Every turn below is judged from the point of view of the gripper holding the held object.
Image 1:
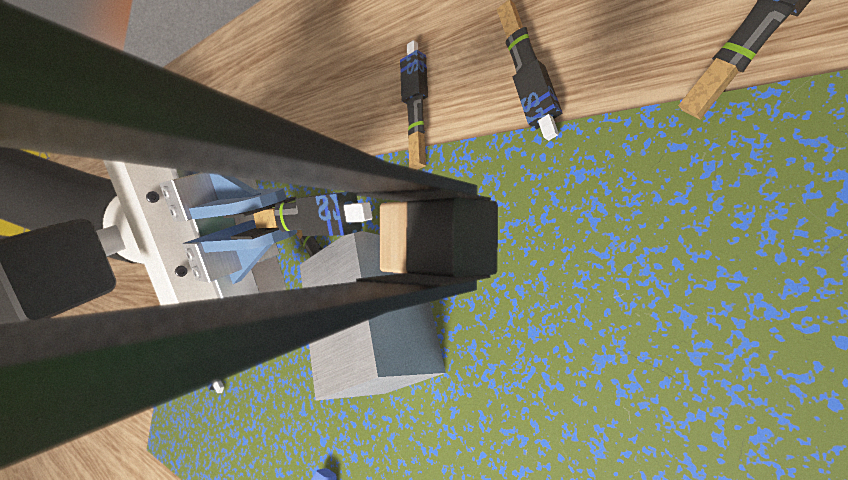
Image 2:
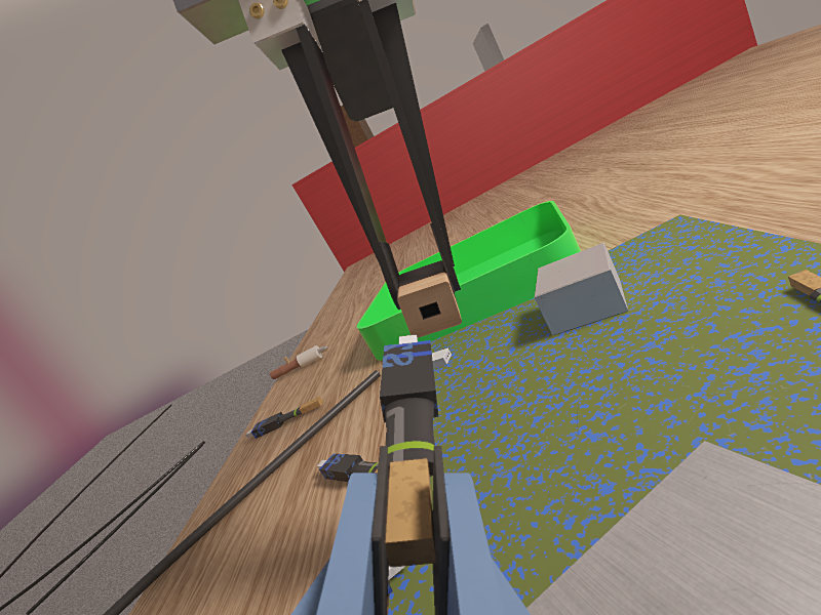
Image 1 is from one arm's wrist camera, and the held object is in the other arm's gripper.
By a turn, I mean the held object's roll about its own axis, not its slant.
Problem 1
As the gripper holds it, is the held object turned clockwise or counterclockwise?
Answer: counterclockwise
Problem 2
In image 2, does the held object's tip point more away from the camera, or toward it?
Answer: away
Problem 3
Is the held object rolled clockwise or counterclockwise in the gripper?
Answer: counterclockwise
